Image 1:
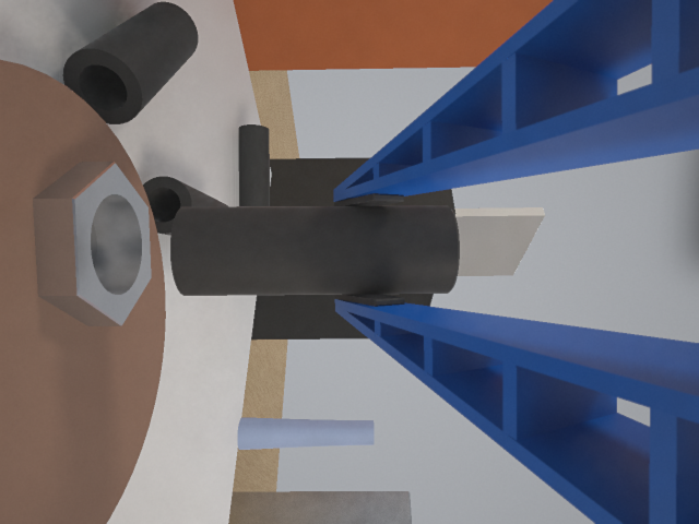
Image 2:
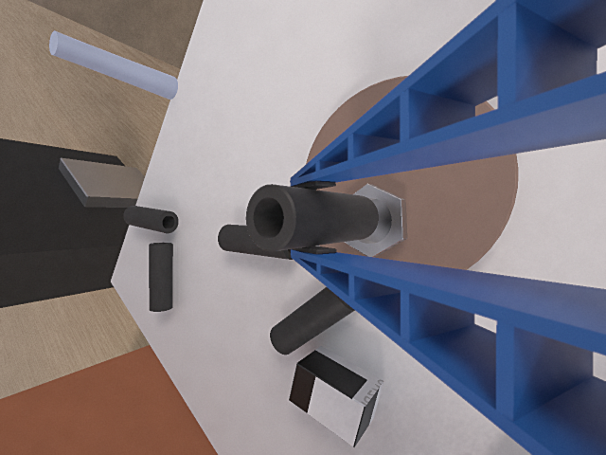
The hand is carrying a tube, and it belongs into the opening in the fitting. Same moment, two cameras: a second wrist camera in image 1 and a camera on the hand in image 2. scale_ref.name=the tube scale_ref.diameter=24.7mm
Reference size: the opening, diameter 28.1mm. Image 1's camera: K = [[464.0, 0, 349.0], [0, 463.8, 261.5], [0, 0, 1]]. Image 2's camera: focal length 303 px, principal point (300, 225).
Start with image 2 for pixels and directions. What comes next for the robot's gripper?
Swing the tube's back end 2° closer to the camera, pivoting on its tip. Move the tube 2.1 mm down in the image. Then slide it straight in.
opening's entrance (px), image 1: (119, 244)
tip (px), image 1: (185, 251)
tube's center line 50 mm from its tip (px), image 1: (365, 250)
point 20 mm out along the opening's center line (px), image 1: (190, 243)
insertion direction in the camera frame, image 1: [-1.00, 0.01, 0.01]
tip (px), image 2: (357, 217)
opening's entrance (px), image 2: (368, 220)
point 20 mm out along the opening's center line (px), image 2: (355, 221)
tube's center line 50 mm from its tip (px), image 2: (305, 217)
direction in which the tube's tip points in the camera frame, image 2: [0.60, -0.02, 0.80]
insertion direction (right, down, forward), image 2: [0.56, -0.03, 0.83]
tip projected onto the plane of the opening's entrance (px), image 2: (370, 217)
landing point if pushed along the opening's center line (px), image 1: (117, 252)
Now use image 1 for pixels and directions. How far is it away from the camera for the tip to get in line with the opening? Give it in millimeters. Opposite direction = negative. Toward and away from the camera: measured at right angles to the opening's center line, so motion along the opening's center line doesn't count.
0.8
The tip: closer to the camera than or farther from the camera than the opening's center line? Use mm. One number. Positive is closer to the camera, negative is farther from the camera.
0.8
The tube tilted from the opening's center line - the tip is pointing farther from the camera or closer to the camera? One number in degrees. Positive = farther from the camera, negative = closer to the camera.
-2
